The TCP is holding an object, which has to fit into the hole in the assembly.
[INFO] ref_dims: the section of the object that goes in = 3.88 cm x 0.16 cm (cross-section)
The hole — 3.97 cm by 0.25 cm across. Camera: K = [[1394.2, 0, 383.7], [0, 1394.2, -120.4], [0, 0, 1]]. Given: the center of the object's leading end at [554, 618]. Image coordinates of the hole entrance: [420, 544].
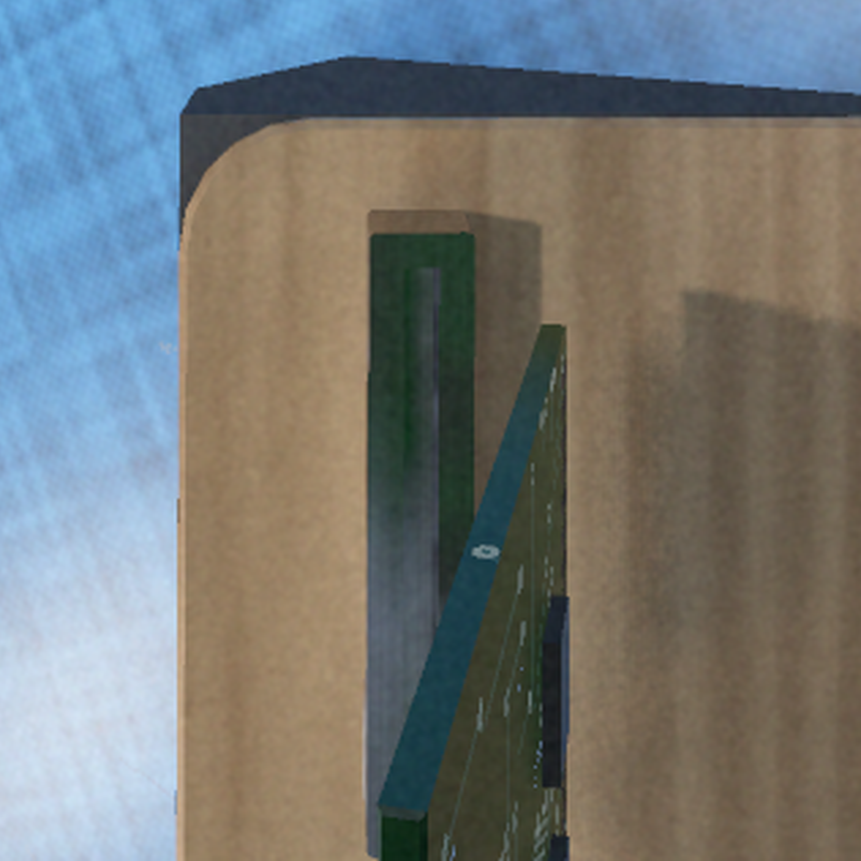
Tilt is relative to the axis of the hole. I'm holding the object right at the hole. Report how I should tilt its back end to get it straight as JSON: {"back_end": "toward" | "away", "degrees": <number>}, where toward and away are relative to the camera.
{"back_end": "away", "degrees": 4}
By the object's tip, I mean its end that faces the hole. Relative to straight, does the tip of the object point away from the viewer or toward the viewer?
away
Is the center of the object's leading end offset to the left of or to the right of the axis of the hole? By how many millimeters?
8 mm right
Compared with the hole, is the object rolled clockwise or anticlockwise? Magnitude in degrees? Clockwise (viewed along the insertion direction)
0 degrees
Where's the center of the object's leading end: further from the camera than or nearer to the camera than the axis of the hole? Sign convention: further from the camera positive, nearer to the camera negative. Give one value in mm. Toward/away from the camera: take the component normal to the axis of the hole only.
3
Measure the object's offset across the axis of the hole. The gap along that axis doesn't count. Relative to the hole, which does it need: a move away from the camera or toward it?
toward
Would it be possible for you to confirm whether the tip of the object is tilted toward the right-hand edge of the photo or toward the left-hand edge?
It is tilted toward the right-hand edge.
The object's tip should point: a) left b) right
a
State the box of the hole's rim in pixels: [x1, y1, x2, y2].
[402, 268, 439, 821]
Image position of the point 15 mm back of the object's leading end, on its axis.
[528, 756]
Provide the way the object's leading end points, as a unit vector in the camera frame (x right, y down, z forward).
[0.21, 0.01, 0.98]
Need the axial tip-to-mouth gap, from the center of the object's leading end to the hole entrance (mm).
9
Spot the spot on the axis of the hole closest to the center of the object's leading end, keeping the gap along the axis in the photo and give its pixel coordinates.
[429, 606]
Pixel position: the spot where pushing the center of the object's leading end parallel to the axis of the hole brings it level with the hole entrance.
[535, 555]
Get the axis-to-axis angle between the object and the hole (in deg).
15
